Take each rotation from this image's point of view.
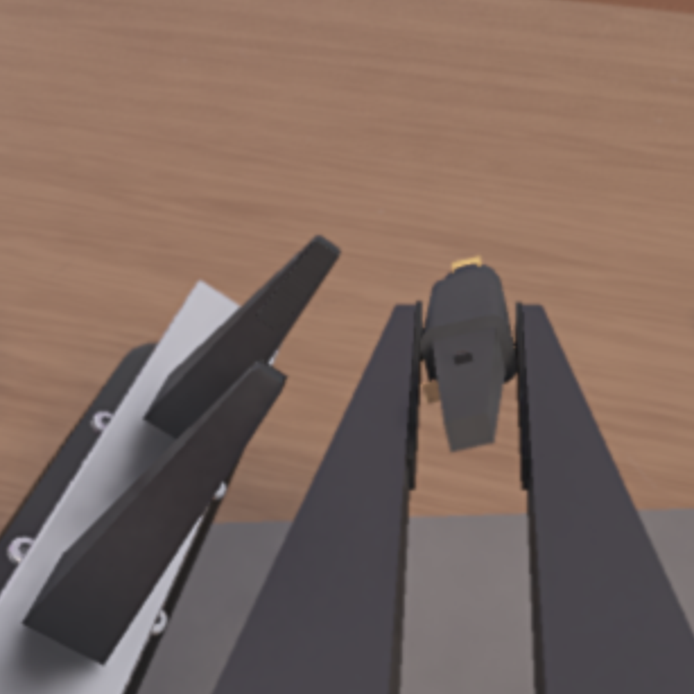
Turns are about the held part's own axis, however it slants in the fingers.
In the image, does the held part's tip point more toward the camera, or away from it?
Away
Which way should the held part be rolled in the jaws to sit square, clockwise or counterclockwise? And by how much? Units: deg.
13 deg clockwise
